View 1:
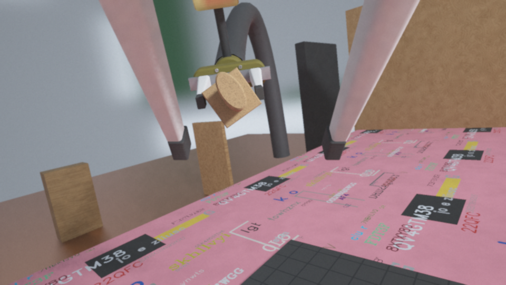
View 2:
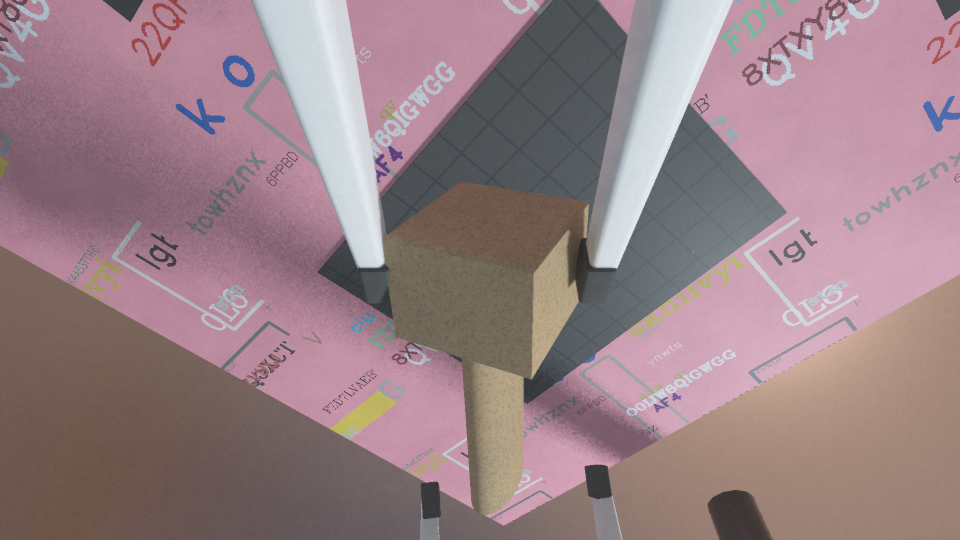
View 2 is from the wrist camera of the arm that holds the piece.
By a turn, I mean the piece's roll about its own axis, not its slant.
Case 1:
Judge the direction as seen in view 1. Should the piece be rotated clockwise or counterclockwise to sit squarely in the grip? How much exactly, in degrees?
clockwise, 27°
